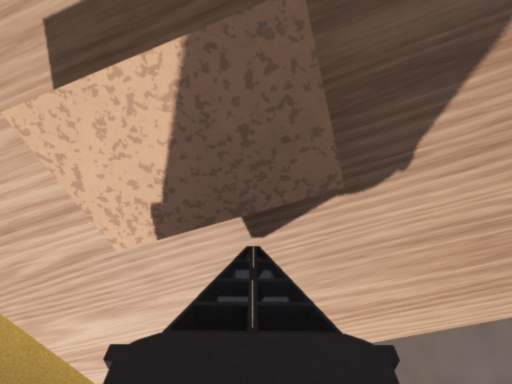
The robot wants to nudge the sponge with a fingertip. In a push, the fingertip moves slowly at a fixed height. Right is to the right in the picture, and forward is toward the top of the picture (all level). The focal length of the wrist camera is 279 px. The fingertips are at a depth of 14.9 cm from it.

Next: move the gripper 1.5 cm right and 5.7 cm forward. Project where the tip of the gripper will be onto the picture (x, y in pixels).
(288, 153)

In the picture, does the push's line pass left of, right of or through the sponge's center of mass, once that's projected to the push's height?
Right of it

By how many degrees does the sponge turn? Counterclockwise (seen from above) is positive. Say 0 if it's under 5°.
22

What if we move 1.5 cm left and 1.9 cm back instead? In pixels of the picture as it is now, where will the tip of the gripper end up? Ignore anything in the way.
(227, 275)
